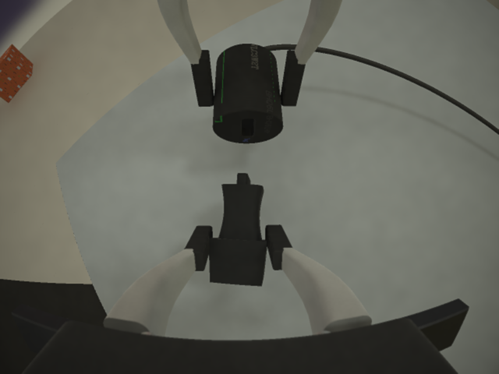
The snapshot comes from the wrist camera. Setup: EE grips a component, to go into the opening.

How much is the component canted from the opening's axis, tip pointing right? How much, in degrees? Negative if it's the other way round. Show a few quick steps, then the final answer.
Tip at (244, 177)
50 mm back along its center line: (239, 268)
If it were straight, that would be at (246, 269)
The difference has a component of 6.5 px left
At about 1.9 px/mm, that's 6.5 / 1.9 = 3.4 mm
Its tail end leans asin(3.4 / 50) = 4° that way, so its tip points right
So: 4

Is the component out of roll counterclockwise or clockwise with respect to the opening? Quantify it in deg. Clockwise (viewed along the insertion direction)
Counterclockwise, 7°

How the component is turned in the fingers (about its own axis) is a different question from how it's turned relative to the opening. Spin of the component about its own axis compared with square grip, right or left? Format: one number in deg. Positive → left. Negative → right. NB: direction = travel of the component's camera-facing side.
7

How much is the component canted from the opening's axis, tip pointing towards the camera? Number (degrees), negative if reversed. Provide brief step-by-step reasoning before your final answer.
If it were straight, the component would be seen about 73° from end-on
It's seen about 77° from end-on
Its tail end leans 77 - 73 = 4° away from the camera, so its tip points towards the camera
So: 4

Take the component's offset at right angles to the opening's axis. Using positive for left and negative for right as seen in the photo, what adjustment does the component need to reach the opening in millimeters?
-2.5 mm

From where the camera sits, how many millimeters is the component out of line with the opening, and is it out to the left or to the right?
2.5 mm, to the left

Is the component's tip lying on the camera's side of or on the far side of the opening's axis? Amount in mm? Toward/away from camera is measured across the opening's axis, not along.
Far side, 4.7 mm

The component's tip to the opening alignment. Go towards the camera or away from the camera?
Towards

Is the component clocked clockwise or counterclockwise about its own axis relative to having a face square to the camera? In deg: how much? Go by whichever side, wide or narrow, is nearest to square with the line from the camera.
Counterclockwise, 7°

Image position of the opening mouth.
(247, 128)

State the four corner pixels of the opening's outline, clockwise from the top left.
(241, 119), (254, 119), (253, 137), (241, 137)

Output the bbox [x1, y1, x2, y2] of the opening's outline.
[241, 119, 254, 137]

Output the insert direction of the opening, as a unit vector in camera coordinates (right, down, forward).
[-0.02, -0.97, 0.26]

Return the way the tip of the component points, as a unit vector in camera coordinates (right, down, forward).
[0.05, -0.98, 0.18]

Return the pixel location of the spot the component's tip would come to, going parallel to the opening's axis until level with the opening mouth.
(243, 132)
